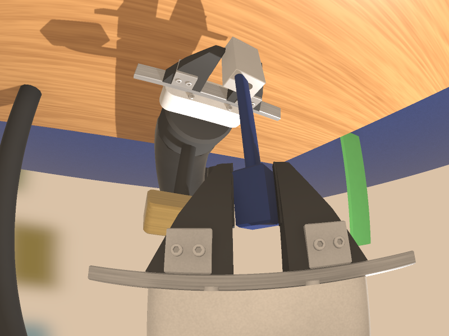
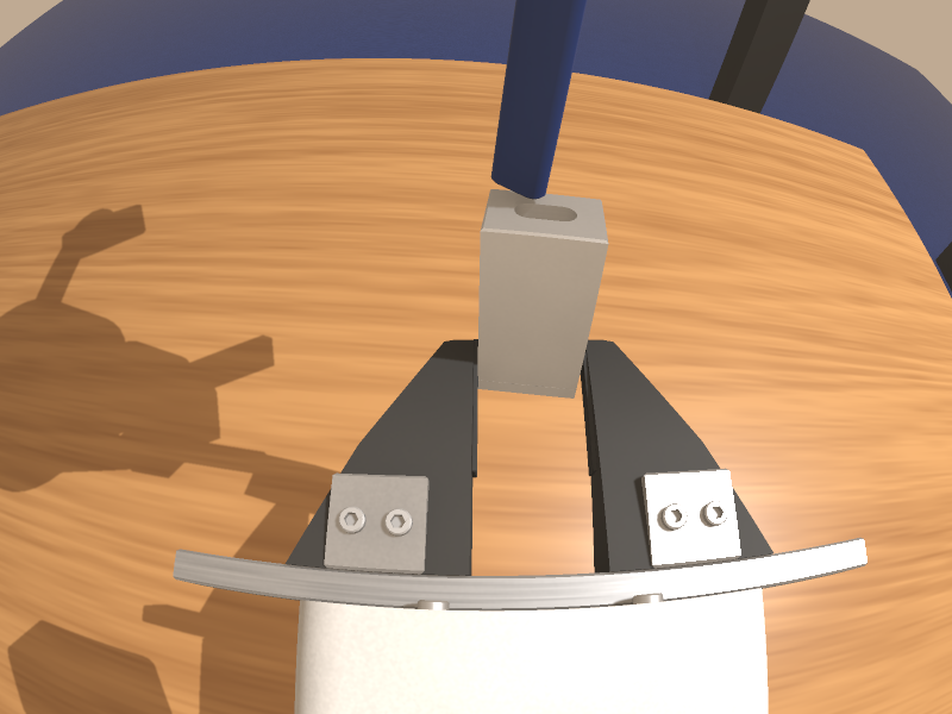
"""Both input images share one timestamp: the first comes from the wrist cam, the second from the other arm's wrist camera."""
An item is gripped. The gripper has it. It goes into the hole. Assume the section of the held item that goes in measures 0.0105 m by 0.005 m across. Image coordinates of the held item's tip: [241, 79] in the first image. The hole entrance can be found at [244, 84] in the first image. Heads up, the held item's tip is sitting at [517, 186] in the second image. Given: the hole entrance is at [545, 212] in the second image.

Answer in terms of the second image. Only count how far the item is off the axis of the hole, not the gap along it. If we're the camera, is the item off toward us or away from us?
away from us
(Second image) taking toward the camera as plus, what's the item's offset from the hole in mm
-4.2 mm
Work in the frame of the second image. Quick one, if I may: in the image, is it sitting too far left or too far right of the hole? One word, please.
left
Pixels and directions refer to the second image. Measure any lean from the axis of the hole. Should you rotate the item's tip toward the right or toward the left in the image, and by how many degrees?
Toward the right, 6°
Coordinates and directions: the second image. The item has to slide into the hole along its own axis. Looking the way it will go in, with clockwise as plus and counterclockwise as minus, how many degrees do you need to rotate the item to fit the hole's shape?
-29°
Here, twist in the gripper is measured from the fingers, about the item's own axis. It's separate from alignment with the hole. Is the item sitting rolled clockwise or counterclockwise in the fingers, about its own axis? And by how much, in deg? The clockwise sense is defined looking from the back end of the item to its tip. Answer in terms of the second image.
counterclockwise, 28°
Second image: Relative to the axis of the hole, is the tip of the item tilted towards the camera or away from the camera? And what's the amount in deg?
away, 5°
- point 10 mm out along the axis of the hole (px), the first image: [245, 96]
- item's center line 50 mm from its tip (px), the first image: [252, 160]
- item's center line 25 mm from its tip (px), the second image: [541, 51]
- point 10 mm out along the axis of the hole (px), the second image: [551, 158]
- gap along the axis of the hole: 2.4 mm
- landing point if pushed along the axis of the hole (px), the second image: [517, 198]
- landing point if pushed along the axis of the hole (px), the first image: [240, 76]
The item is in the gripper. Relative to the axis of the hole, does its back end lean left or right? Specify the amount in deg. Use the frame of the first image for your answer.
right, 1°
